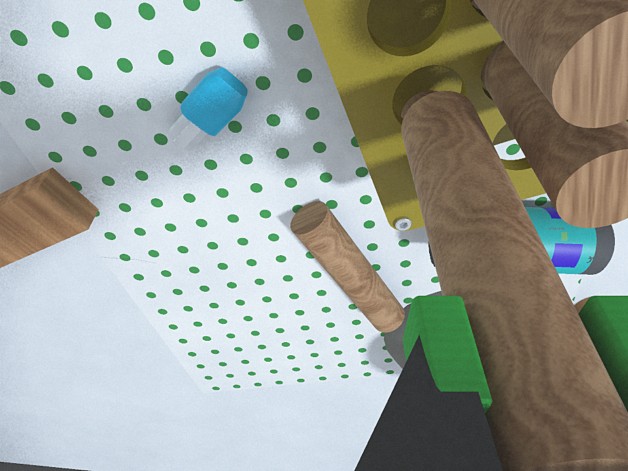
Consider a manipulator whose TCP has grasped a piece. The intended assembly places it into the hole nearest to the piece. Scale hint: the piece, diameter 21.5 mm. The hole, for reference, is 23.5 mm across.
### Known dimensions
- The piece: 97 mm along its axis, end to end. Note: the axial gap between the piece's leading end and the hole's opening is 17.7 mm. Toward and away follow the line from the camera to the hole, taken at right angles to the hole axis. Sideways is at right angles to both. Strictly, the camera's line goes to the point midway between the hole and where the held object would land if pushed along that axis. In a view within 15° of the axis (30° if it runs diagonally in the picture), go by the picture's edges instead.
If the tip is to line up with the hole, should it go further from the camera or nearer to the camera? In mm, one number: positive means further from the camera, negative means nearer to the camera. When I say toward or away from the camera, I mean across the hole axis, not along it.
+1.7

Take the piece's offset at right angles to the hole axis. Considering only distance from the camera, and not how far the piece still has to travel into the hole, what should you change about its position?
Move it farther from the camera

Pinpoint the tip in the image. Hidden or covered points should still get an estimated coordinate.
[438, 125]

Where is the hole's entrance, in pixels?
[429, 100]

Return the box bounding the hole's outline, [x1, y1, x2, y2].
[392, 65, 466, 132]

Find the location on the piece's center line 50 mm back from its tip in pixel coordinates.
[483, 248]

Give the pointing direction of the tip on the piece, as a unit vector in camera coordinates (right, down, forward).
[0.00, -0.70, 0.72]

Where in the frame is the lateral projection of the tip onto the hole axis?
[439, 129]

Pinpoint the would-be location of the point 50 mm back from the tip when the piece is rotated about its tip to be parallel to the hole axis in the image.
[483, 248]

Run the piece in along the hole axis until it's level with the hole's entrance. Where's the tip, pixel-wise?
[427, 96]
